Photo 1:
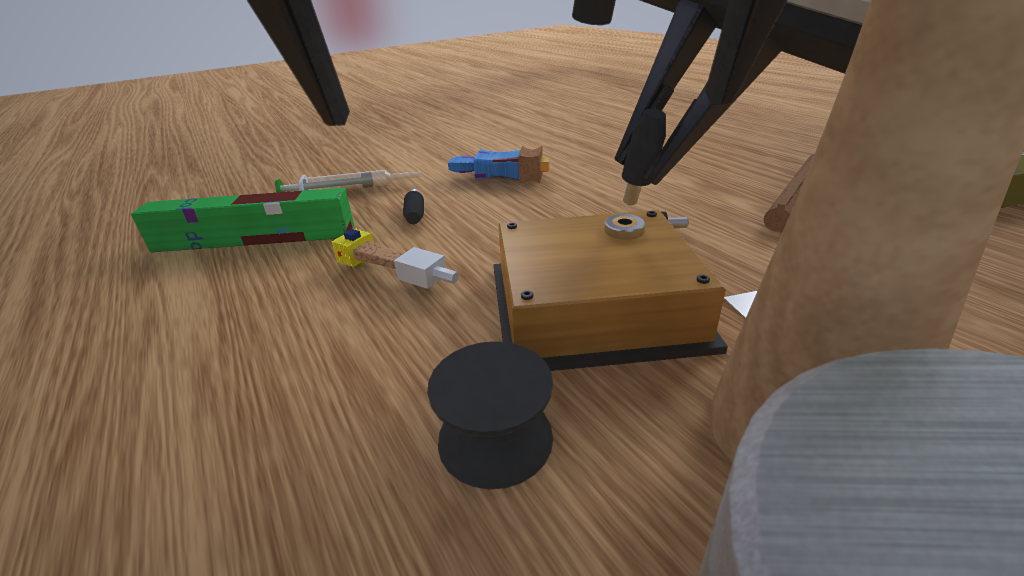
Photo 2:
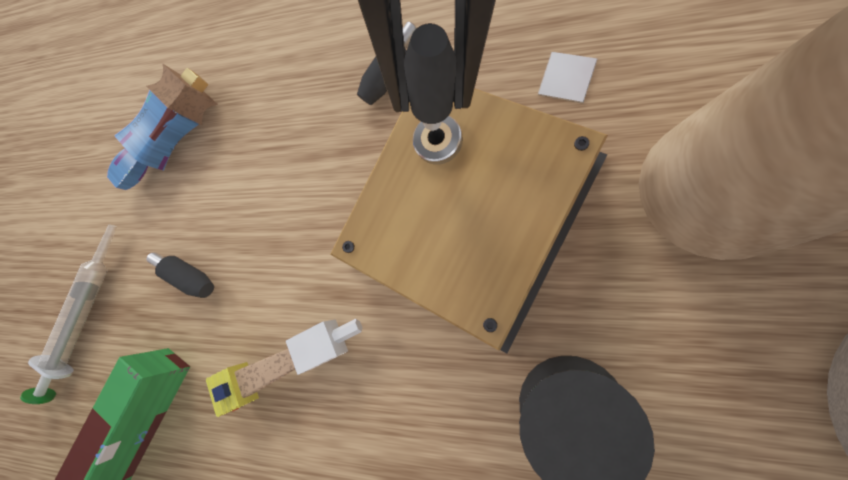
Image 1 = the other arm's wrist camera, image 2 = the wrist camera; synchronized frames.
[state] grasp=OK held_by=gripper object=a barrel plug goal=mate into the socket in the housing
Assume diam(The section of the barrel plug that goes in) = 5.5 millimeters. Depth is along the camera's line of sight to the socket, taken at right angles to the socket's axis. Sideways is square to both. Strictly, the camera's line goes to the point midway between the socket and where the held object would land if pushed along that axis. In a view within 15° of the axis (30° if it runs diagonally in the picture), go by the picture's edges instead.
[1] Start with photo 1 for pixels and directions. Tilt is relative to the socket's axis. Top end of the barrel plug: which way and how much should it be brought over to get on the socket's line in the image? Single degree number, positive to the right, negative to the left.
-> -9°
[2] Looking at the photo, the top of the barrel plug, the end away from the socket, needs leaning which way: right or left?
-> left
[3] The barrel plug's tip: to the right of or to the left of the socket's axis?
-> Right
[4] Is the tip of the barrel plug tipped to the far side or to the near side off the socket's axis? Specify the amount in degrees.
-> Far side, 8 degrees
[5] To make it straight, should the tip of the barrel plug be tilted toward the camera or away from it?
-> The tip should be tilted 8° toward the camera.
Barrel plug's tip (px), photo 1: [629, 202]
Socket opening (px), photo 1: [625, 221]
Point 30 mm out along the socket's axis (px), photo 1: [631, 147]
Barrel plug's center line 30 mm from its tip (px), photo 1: [650, 130]
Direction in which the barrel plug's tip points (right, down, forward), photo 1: [-0.08, 0.74, 0.67]
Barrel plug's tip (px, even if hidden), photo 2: [432, 122]
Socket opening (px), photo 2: [436, 136]
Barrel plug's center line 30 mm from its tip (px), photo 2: [429, 59]
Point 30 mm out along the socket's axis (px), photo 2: [408, 87]
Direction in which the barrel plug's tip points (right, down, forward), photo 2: [0.05, 0.15, 0.99]
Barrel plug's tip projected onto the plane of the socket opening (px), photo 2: [438, 133]
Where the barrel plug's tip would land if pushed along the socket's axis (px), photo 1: [627, 221]
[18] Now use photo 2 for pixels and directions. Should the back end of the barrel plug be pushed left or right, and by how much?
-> Left, 11°
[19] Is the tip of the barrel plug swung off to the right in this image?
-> No.
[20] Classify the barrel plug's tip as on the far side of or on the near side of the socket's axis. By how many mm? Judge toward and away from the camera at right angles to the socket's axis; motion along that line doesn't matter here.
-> 0 mm
